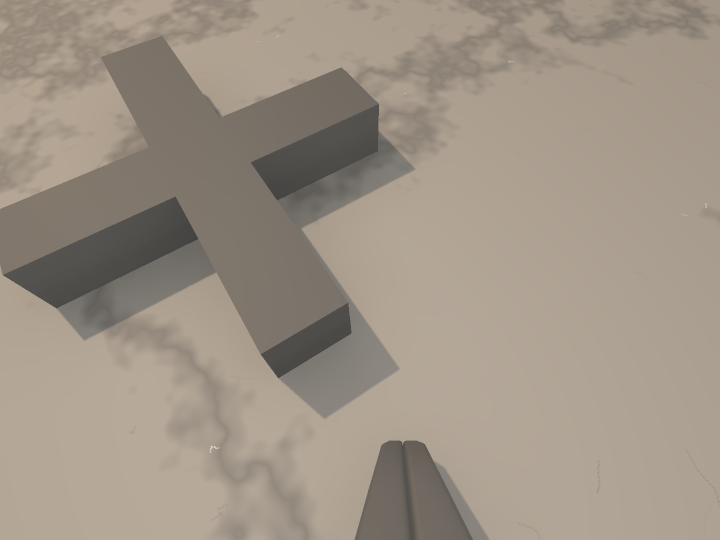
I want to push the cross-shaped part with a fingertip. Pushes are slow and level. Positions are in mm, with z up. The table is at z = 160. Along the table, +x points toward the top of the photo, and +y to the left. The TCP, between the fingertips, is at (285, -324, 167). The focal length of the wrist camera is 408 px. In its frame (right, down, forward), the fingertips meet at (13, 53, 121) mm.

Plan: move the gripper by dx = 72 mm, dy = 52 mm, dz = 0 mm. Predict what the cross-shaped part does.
It slides along with almost no turn.
